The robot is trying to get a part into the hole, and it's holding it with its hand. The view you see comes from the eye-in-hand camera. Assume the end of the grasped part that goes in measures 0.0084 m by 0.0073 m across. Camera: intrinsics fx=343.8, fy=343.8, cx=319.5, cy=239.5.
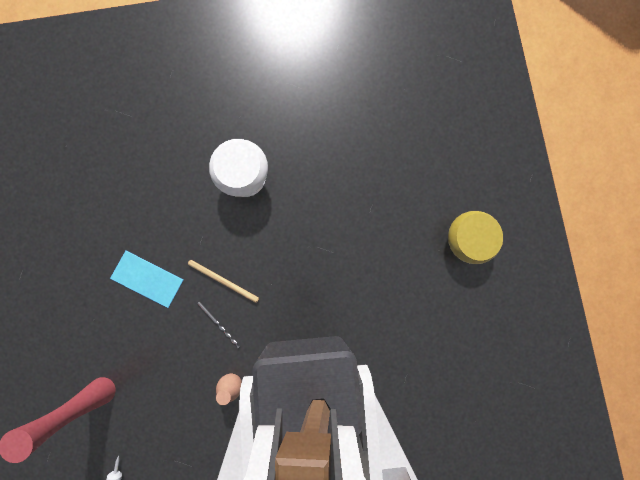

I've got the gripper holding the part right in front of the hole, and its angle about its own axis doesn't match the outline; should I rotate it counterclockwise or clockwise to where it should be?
Rotate it 6° counterclockwise.
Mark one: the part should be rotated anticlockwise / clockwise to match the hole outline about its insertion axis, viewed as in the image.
anticlockwise
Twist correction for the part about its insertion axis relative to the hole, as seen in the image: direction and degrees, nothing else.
counterclockwise 6°
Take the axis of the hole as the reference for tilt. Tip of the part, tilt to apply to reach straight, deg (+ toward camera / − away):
3°
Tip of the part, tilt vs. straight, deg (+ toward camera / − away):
-3°
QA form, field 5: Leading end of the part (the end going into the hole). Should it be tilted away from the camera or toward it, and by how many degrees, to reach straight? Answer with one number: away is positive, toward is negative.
-3°
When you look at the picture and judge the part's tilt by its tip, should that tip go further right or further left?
The tip should go further left.
